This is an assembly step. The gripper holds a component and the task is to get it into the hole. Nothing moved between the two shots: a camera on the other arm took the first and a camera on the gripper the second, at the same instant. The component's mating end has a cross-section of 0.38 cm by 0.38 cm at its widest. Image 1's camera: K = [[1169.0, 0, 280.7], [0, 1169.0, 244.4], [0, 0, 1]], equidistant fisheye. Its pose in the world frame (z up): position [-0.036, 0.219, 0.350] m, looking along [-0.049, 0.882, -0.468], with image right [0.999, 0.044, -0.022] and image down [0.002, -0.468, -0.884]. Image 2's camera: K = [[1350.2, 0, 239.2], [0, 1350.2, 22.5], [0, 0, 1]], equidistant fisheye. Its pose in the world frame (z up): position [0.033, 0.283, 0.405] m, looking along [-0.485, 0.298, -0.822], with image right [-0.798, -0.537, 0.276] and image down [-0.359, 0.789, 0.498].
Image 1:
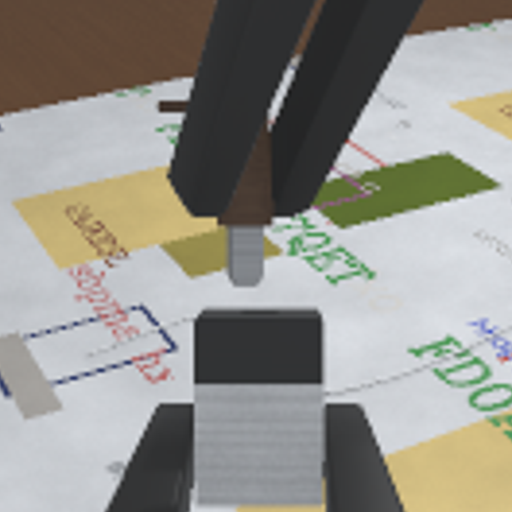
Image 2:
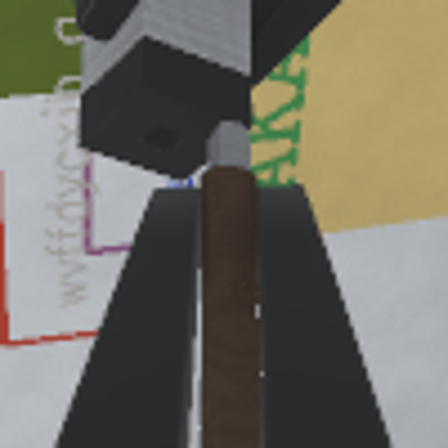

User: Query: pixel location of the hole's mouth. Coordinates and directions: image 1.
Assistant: (259, 312)
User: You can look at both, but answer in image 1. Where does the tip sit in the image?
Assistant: (245, 285)
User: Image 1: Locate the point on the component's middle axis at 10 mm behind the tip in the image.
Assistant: (245, 202)
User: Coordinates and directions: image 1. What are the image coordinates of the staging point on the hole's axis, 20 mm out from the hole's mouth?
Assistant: (259, 159)
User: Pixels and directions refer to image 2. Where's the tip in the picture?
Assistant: (228, 127)
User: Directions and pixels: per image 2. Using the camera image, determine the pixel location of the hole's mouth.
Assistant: (163, 139)
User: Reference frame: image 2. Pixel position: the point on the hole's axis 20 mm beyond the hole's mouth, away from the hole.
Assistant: (160, 280)
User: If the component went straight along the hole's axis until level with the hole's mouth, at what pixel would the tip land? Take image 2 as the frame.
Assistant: (228, 96)
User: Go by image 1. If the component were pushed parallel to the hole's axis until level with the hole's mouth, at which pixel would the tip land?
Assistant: (245, 322)
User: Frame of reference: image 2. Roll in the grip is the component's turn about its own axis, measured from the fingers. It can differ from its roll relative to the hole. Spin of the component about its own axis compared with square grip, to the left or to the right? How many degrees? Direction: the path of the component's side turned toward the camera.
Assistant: Can't tell exactly from this view: probably between 23° left and 35° right. A closer look or another angle would help.
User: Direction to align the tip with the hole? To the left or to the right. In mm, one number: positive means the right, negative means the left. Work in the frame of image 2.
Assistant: -8
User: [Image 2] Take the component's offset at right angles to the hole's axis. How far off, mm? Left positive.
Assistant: -8 mm
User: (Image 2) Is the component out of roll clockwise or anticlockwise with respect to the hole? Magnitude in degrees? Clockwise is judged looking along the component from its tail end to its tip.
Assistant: Unclear from this view: probably between 15° clockwise and 44° anticlockwise. A closer look or another angle would help.
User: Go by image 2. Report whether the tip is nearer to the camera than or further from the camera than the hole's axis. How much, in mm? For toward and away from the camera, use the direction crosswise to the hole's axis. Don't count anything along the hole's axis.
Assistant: Nearer, 10 mm
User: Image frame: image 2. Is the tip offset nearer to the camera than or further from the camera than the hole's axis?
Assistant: Nearer
